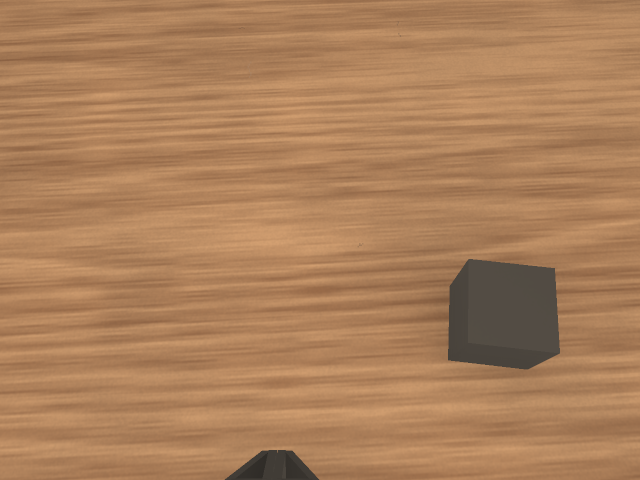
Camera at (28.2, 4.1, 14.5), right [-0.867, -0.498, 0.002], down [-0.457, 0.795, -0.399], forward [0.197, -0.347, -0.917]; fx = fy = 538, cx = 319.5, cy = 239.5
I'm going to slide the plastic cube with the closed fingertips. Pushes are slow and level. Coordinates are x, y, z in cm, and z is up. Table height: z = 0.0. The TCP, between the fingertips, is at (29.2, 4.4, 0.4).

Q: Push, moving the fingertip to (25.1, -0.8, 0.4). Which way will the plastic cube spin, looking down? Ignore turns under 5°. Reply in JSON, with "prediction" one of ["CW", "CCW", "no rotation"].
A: {"prediction": "CCW"}
